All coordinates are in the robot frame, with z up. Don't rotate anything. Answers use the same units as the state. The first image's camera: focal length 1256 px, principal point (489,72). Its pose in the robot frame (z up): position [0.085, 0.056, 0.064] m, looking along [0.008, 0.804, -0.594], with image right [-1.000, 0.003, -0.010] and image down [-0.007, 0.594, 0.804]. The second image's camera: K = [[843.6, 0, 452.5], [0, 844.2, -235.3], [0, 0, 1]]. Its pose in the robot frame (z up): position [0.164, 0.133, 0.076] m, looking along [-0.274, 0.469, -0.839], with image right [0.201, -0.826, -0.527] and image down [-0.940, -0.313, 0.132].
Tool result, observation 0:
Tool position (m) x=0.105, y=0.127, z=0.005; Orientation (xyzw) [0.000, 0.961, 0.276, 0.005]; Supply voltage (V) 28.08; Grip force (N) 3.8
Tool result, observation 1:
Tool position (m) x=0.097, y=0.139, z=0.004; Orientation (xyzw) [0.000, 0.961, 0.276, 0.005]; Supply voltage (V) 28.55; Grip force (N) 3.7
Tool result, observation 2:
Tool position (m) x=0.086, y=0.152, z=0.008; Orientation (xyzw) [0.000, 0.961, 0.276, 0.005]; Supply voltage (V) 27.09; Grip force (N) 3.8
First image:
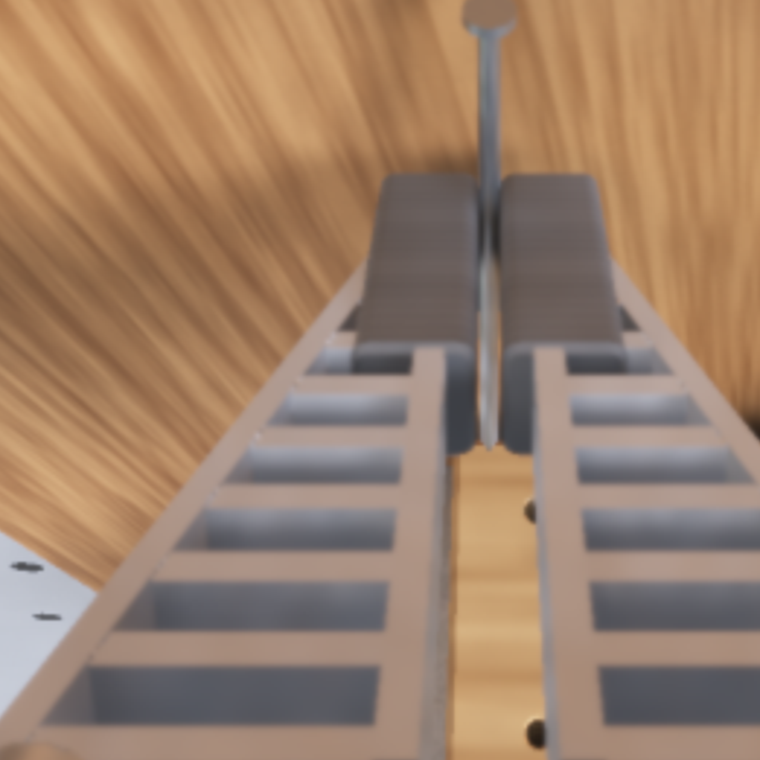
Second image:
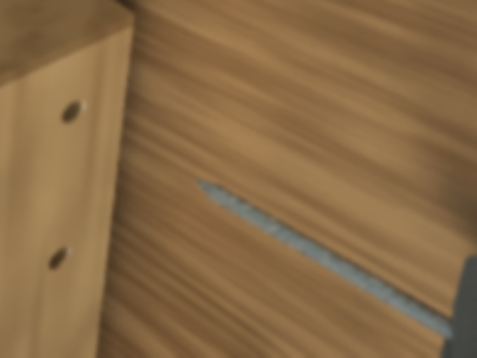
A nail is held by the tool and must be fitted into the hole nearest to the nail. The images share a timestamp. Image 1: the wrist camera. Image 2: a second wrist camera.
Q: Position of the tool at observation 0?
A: x=0.105, y=0.127, z=0.005

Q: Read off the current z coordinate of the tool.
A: 0.008

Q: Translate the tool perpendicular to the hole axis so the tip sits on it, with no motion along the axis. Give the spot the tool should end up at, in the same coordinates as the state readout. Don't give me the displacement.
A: x=0.080, y=0.152, z=0.007

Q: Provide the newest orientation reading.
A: [0.000, 0.961, 0.276, 0.005]
